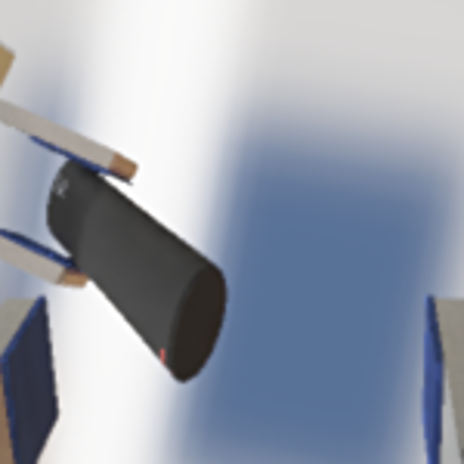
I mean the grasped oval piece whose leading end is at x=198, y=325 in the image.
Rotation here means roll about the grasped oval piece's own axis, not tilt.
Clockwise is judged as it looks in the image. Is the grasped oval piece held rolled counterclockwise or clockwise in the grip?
Counterclockwise
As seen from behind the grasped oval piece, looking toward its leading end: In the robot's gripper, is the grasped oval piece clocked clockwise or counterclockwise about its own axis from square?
Clockwise
